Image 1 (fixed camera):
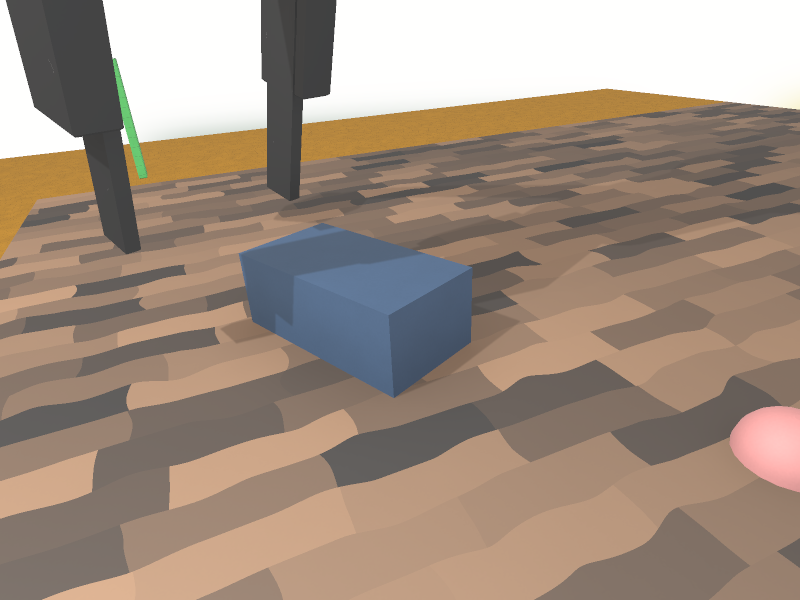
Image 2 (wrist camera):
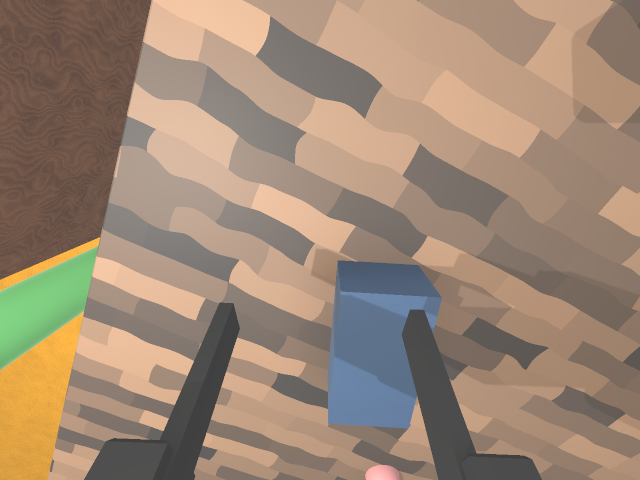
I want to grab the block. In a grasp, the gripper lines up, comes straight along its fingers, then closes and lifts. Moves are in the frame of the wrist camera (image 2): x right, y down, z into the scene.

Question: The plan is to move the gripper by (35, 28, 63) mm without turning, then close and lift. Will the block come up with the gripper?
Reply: Yes.
